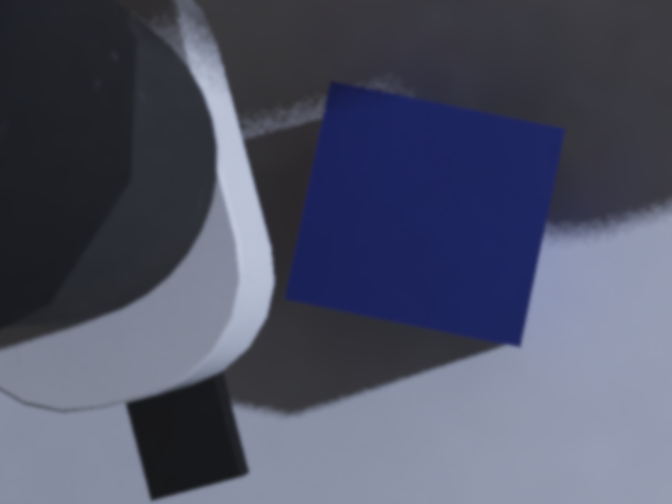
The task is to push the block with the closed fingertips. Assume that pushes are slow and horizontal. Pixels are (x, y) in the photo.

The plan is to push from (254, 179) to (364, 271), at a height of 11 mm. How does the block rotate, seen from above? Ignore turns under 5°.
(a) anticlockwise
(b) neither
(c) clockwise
a
